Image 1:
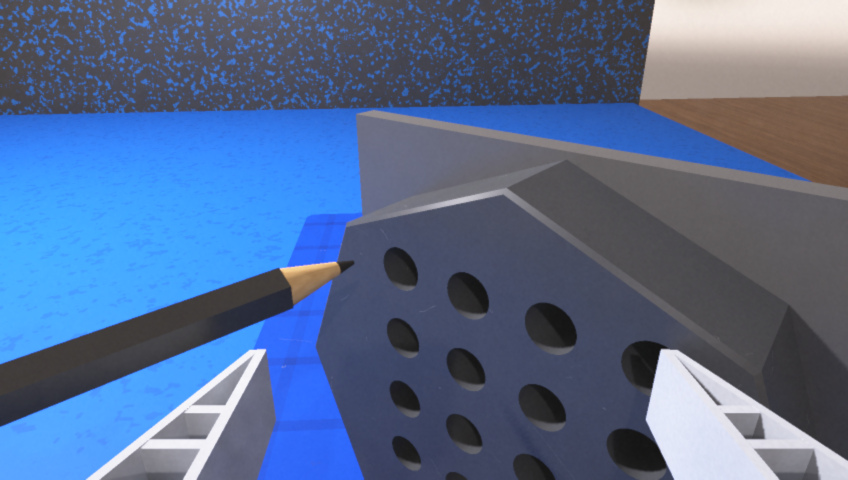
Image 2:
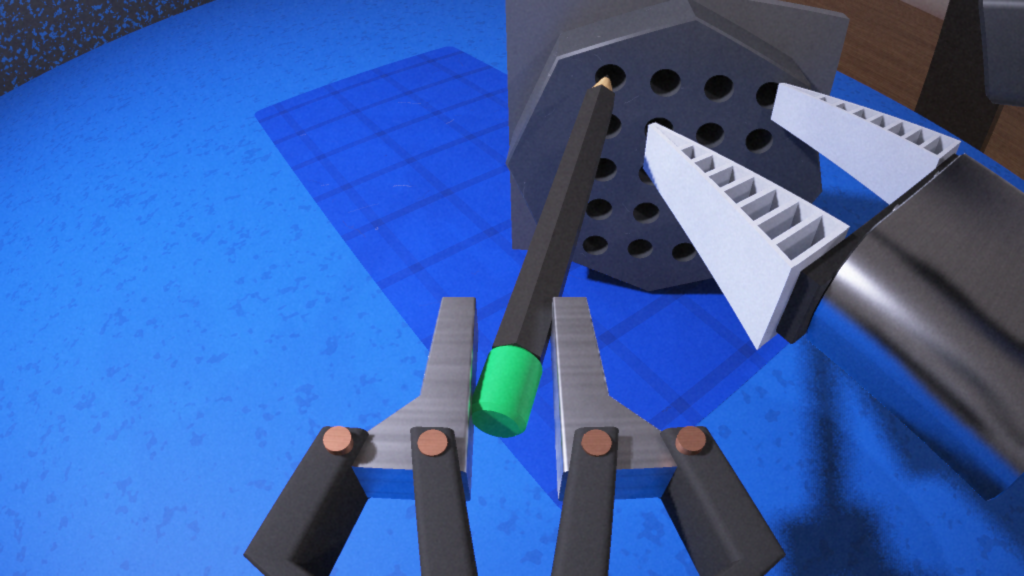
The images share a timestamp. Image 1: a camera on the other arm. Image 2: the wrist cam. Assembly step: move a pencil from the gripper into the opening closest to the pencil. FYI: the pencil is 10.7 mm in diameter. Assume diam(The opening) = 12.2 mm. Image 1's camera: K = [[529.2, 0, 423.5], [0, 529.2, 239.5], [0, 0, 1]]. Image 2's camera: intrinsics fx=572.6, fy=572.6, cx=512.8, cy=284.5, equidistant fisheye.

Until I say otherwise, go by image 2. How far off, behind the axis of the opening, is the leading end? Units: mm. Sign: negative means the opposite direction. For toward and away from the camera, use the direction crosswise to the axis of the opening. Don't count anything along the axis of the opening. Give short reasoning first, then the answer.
Image 2: leading end at (607, 76), opening at (610, 78)
Image 1: leading end at (353, 262), opening at (400, 269)
Let g be the gap along the axis, d the offset away from image 2's camera, and s the offset to the right in image 2
s ≈ -1.1 mm
In image 2 it looks -0.7 mm out along the axis: 0.41 g + 0.91 d + 0.01 s = -0.7
In image 1 it looks 9.1 mm out along the axis: 0.77 g + 0.33 d - 0.55 s = 9.1
Solving: g = 14.1 mm, d = -7.1 mm
Answer: -7.1

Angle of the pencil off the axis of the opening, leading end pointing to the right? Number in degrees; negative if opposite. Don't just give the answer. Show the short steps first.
Leading end at (607, 76)
50 mm back along its center line: (585, 144)
If it were straight, that would be at (609, 147)
The difference has a component of 23.7 px to the left
At about 3.48 px/mm, that's 23.7 / 3.48 = 6.8 mm
Its back end leans asin(6.8 / 50) = 8° that way, so its leading end points to the right
Answer: 8
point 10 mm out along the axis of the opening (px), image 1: (373, 283)
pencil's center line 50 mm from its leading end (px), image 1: (126, 347)
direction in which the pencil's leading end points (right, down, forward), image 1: [0.74, -0.28, 0.60]
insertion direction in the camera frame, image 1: [0.65, -0.32, 0.69]
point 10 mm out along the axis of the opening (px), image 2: (611, 89)
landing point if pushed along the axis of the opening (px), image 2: (606, 61)
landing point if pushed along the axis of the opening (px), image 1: (394, 242)
